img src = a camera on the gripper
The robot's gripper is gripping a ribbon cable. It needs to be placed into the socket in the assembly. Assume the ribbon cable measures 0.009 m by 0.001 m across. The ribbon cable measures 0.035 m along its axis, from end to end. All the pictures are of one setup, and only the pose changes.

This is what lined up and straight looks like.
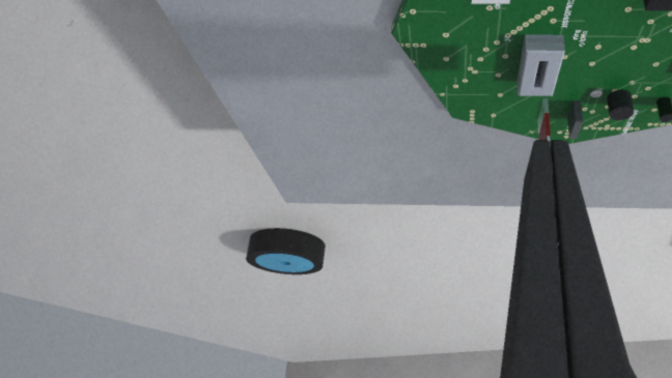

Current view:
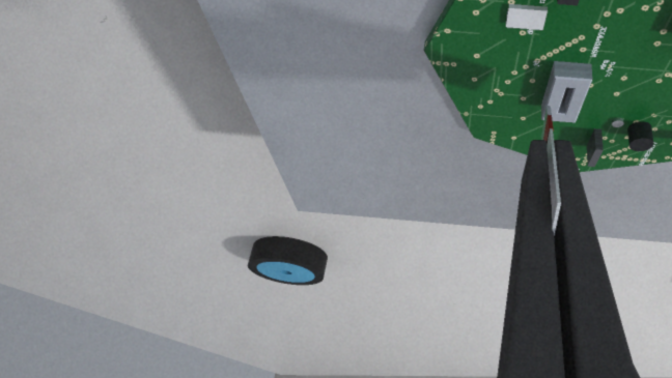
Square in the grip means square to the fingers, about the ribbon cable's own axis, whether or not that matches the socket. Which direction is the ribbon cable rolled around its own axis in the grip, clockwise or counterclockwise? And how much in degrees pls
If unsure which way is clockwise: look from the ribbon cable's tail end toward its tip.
clockwise, 2°
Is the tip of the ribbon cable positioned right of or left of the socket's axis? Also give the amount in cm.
left, 0.5 cm
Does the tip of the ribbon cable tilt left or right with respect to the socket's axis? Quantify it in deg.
left, 3°
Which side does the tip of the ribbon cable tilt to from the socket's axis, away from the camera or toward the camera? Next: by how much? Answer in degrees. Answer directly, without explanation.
away, 21°
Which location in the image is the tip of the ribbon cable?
(545, 122)
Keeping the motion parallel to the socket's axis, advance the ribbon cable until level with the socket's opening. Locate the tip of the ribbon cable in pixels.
(545, 100)

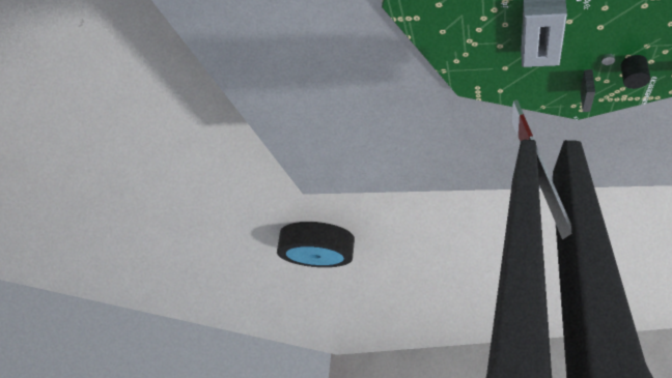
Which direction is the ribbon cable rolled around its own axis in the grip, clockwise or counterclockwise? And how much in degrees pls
counterclockwise, 4°
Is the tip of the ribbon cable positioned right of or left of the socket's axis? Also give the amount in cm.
left, 0.7 cm
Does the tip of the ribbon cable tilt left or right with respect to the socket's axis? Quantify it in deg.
left, 18°
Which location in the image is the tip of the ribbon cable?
(514, 111)
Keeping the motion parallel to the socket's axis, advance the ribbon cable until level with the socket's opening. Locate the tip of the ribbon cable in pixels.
(512, 72)

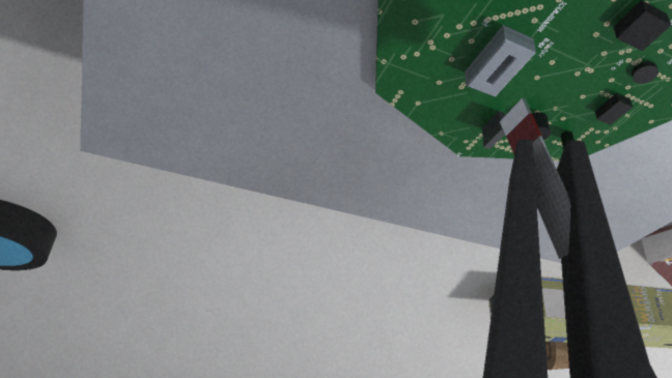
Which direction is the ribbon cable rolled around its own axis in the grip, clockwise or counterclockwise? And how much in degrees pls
clockwise, 30°
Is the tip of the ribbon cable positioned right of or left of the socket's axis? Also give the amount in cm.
right, 0.2 cm
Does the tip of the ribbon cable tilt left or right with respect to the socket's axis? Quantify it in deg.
left, 14°
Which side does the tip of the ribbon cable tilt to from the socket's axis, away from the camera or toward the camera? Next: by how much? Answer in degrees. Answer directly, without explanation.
toward, 13°
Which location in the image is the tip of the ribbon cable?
(512, 110)
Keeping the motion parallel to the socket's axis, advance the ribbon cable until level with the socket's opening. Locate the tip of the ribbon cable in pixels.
(506, 73)

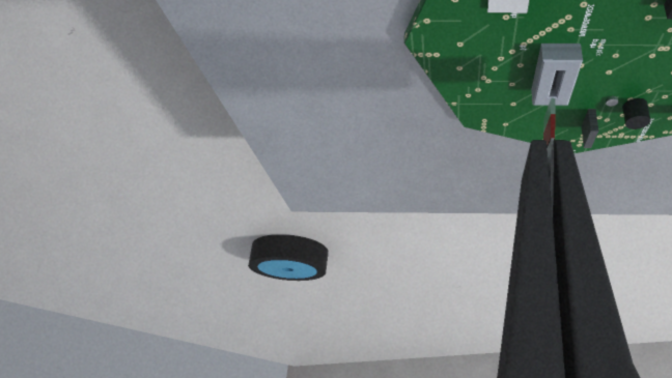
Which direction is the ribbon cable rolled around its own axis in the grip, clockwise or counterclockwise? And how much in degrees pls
clockwise, 1°
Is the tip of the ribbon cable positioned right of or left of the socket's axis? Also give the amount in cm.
left, 0.2 cm
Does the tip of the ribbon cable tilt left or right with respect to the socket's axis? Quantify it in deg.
right, 5°
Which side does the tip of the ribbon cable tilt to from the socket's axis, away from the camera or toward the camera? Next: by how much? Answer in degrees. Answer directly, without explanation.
toward, 4°
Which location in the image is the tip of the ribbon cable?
(549, 108)
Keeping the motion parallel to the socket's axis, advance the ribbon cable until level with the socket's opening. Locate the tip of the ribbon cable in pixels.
(547, 86)

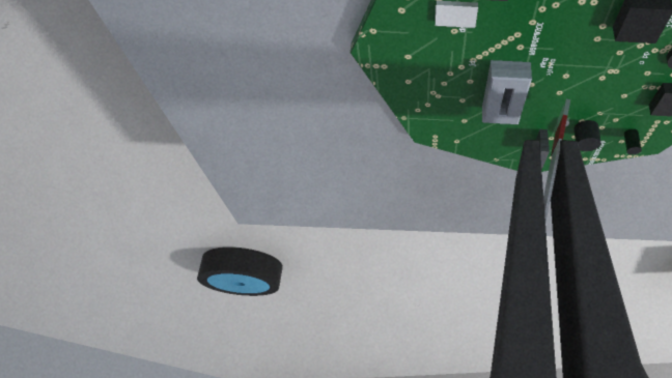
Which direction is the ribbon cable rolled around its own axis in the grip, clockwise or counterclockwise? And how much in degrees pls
clockwise, 1°
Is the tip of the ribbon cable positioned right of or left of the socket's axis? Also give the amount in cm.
right, 1.3 cm
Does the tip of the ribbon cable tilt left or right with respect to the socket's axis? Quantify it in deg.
right, 14°
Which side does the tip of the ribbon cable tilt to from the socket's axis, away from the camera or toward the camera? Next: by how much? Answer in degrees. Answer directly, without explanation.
toward, 5°
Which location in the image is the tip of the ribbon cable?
(564, 109)
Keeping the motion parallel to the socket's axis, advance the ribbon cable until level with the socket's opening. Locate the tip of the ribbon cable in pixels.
(563, 105)

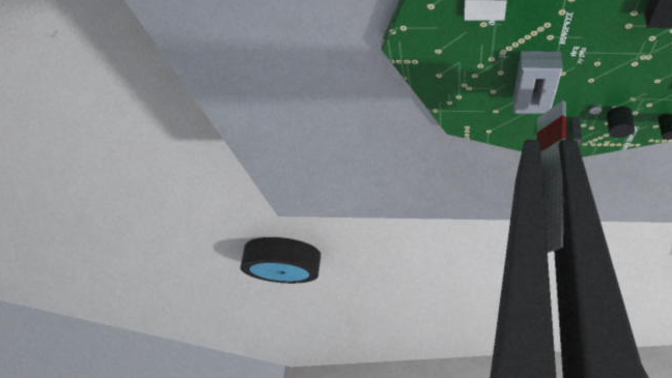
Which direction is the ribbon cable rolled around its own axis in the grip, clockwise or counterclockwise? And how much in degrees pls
clockwise, 30°
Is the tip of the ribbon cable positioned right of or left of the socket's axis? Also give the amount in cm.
right, 0.3 cm
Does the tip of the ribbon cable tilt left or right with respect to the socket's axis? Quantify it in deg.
right, 5°
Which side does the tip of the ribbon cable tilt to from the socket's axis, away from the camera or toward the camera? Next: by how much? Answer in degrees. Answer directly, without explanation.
away, 1°
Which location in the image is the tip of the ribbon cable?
(551, 110)
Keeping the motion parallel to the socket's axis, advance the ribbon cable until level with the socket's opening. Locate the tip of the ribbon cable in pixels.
(550, 99)

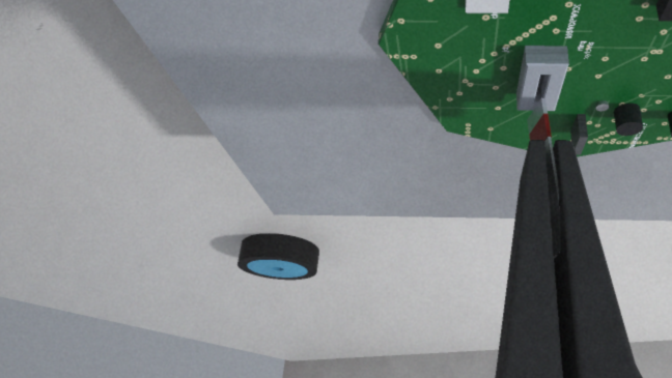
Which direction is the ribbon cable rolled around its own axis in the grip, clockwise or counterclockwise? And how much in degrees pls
clockwise, 13°
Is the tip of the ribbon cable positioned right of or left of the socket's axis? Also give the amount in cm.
left, 0.2 cm
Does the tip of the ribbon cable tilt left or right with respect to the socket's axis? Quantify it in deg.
left, 4°
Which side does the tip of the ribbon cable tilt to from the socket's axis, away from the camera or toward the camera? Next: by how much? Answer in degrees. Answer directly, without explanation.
toward, 1°
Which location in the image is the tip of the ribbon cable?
(535, 109)
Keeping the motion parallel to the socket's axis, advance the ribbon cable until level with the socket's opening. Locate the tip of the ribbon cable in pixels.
(535, 108)
